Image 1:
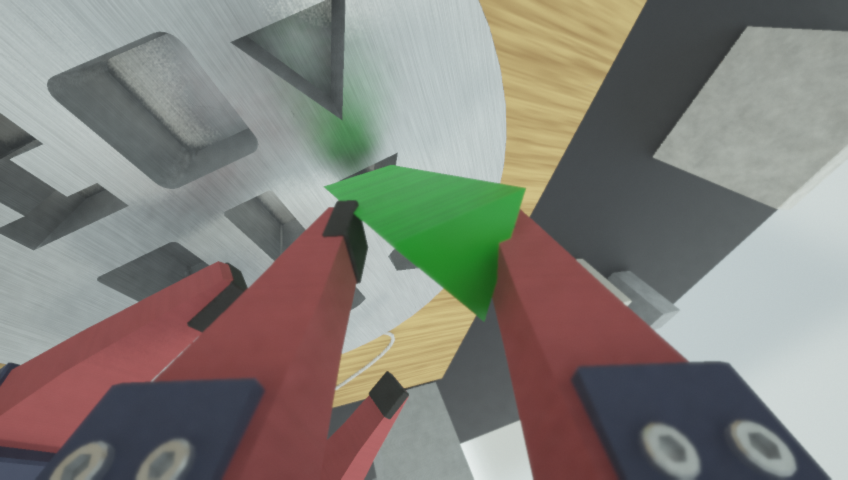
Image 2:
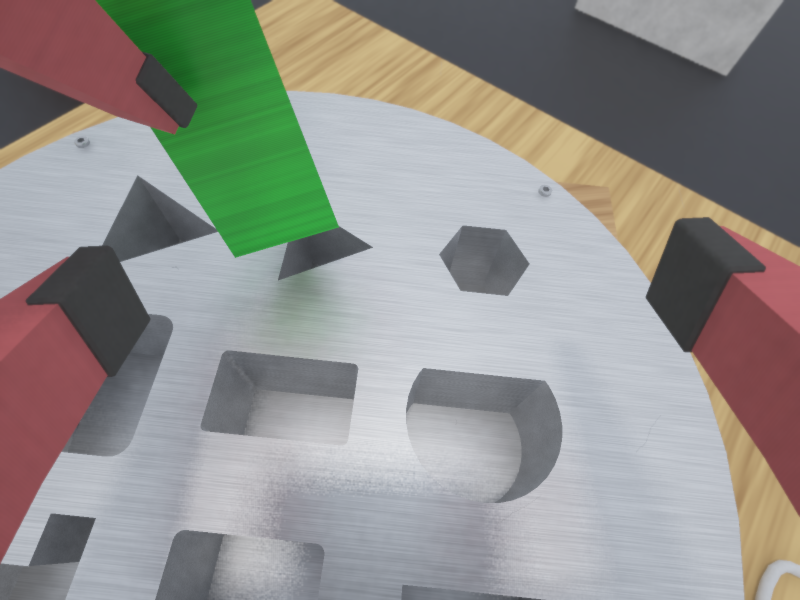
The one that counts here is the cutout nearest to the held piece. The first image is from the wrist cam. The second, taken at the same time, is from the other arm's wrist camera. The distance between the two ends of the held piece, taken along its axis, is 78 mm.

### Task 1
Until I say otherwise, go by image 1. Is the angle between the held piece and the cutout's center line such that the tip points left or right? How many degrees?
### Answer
left, 12 degrees
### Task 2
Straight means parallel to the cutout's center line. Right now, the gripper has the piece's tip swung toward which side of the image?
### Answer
Left
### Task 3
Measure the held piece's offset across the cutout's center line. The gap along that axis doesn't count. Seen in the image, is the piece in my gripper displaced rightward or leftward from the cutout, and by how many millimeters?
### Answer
Leftward, 6 mm
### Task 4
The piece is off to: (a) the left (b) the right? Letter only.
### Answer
a
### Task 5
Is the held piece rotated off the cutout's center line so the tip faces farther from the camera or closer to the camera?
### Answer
farther
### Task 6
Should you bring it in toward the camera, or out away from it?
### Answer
Out away from it
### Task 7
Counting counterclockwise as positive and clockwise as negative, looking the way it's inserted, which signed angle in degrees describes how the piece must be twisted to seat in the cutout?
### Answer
12°
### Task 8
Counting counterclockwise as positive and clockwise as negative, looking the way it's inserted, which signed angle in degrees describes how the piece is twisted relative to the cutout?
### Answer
-12°
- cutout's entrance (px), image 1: (374, 183)
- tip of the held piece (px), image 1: (365, 195)
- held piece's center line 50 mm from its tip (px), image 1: (413, 221)
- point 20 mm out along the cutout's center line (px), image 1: (385, 204)
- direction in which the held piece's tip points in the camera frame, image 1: [-0.45, -0.29, 0.84]
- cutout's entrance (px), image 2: (317, 241)
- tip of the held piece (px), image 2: (286, 224)
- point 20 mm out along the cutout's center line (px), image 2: (309, 201)
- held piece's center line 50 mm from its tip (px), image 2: (195, 40)
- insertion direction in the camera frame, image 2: [-0.05, 0.47, 0.88]
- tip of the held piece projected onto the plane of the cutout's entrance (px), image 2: (295, 254)
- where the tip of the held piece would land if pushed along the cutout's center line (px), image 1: (358, 178)
